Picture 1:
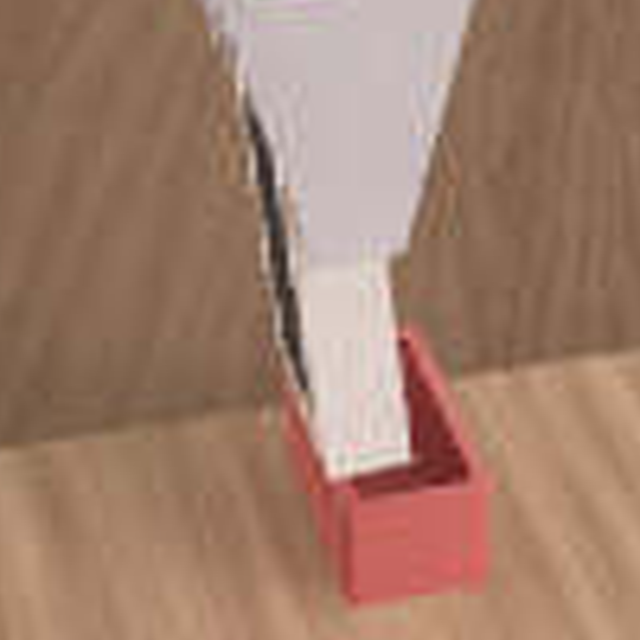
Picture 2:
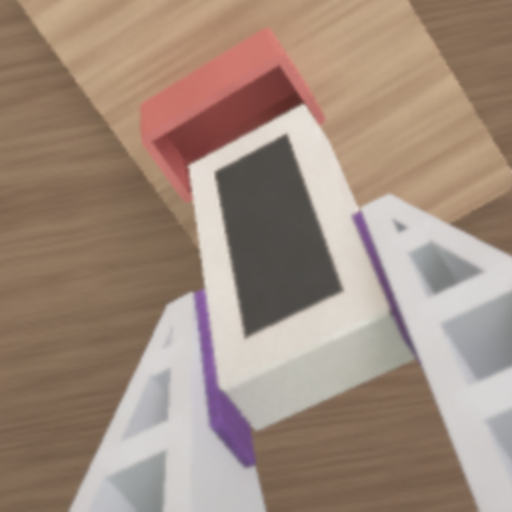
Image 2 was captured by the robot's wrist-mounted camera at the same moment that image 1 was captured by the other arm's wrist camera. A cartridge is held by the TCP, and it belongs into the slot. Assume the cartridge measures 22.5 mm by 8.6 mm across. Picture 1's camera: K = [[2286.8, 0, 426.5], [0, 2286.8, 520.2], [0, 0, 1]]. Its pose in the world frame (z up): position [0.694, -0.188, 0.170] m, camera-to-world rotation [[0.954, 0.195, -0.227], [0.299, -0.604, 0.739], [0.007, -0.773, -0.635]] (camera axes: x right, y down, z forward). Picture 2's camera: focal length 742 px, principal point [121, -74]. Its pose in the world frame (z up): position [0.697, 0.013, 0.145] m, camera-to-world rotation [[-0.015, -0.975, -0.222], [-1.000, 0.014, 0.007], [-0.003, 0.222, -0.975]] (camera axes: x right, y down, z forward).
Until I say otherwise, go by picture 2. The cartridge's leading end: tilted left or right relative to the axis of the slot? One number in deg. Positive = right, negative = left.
2
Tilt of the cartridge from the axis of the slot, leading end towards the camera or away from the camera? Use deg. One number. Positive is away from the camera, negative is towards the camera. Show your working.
If it were straight, the cartridge would be seen about 31° from end-on
It's seen about 37° from end-on
Its rear end leans 37 - 31 = 6° away from the camera, so its leading end points towards the camera
=> -6
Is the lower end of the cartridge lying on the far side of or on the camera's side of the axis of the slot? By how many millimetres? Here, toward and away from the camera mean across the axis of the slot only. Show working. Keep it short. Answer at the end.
Picture 2: leading end at [257, 152], slot at [233, 130]
Picture 1: leading end at [345, 413], slot at [383, 415]
Let g be the gap along the axis, d the offset away from picture 2's camera, and s the offset to the right in picture 2
s ≈ 3.0 mm
In picture 2 it looks 4.5 mm out along the axis: 0.49 g + 0.87 d - 0.02 s = 4.5
In picture 1 it looks 0.2 mm out along the axis: 0.8 g + 0.01 d - 0.6 s = 0.2
Solving: g = 2.5 mm, d = 3.9 mm
=> 3.9 mm to the far side
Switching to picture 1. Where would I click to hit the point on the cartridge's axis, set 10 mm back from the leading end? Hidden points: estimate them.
[333, 331]
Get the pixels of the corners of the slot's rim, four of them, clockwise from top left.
[298, 354], [407, 337], [474, 480], [357, 500]
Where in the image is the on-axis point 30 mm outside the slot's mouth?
[381, 165]
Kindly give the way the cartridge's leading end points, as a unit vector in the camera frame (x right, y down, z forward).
[0.10, 0.79, 0.61]
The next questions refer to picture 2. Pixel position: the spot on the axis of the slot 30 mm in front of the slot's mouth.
[264, 239]
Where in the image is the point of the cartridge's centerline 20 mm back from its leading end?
[281, 235]
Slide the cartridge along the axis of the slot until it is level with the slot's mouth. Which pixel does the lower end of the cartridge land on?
[255, 144]
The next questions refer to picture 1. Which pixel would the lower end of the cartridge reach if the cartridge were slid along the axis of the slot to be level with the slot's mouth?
[345, 432]
